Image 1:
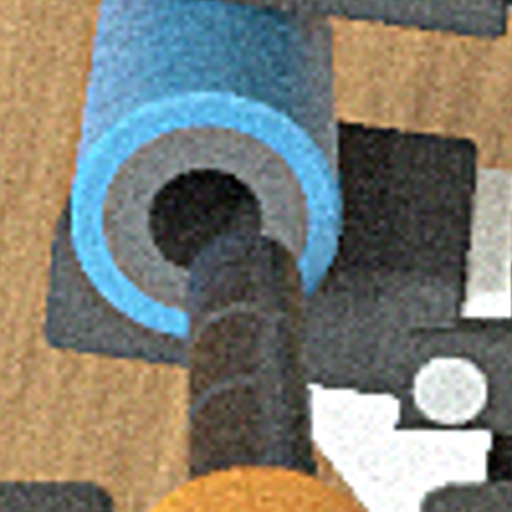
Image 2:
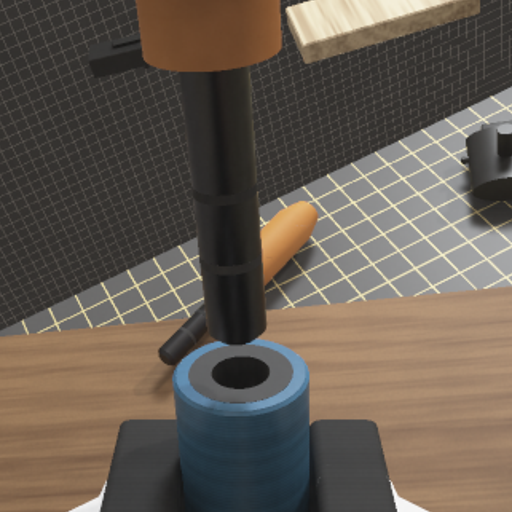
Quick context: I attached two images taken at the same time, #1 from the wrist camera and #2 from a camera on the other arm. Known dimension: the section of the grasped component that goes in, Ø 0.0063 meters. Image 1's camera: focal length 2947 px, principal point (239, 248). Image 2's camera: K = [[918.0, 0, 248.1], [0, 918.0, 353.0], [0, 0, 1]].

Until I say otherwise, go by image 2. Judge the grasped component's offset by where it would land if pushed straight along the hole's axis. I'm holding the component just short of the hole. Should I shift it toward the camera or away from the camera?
I should shift it away from the camera.
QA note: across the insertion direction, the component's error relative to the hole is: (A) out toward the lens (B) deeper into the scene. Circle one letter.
A
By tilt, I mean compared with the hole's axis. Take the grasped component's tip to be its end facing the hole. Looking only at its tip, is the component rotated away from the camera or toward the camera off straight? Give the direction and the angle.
Away from the camera, 2°
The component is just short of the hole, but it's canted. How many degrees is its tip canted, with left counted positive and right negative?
-2°
